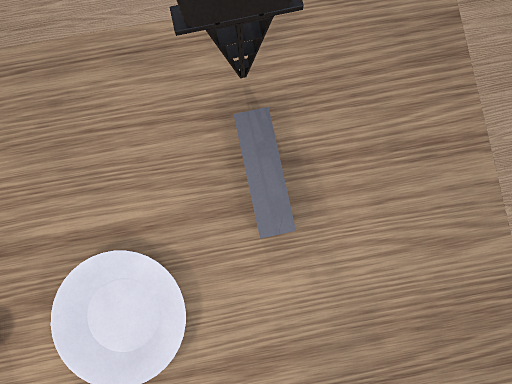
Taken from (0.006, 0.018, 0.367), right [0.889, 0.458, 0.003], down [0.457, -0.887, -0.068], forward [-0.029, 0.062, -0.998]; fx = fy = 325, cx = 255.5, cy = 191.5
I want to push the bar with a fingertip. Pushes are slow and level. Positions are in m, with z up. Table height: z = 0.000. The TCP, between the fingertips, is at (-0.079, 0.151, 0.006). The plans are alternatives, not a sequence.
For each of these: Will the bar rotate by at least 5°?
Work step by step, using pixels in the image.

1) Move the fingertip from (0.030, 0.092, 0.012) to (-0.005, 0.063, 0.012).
Center of mass: (264, 172)
Path: (304, 164) to (265, 172)
The line of the push goes through the center of mass.
That leaves almost no lever to turn it.
Answer: No

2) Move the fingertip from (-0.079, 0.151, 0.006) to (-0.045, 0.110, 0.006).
Center of mass: (264, 172)
Path: (242, 75) to (252, 120)
The line of the push goes through the center of mass.
That leaves almost no lever to turn it.
Answer: No

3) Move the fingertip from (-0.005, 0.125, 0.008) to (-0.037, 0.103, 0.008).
Center of mass: (264, 172)
Path: (290, 124) to (255, 128)
Looking along the push, its line passes 0.051 m right of the center of mass.
Pushing on the right turns it counterclockwise.
Answer: Yes

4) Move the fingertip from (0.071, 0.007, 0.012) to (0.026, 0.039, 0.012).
Center of mass: (264, 172)
Path: (304, 250) to (280, 205)
The line of the push goes through the center of mass.
That leaves almost no lever to turn it.
Answer: No

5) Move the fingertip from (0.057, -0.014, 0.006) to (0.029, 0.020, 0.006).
Center of mass: (264, 172)
Path: (283, 260) to (274, 221)
The line of the push goes through the center of mass.
That leaves almost no lever to turn it.
Answer: No
